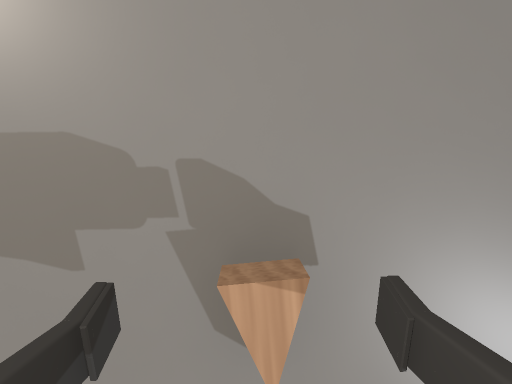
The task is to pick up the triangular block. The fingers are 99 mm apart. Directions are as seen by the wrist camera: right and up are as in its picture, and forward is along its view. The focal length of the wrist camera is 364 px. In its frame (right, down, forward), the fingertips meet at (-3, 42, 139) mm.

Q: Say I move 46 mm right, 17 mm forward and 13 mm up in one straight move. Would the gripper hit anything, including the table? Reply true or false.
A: true

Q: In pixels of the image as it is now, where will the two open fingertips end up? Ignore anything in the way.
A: (242, 263) and (471, 258)
